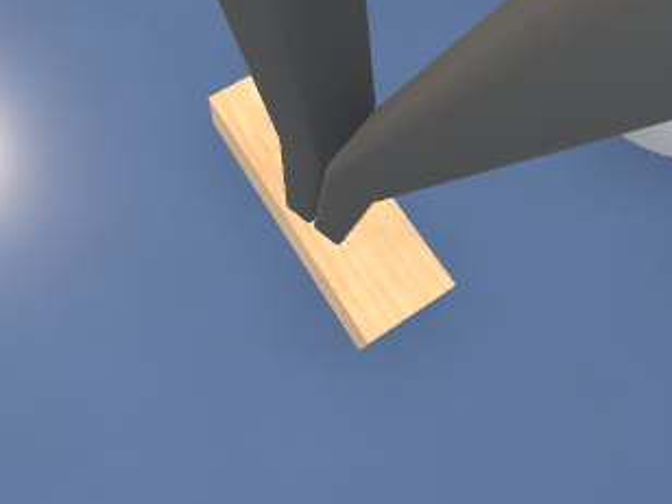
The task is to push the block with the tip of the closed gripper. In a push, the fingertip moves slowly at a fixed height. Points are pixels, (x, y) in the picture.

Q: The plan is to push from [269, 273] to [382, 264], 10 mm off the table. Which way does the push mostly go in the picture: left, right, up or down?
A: right

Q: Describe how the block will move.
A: It slides, and turns counterclockwise by about 30° (seen from above).
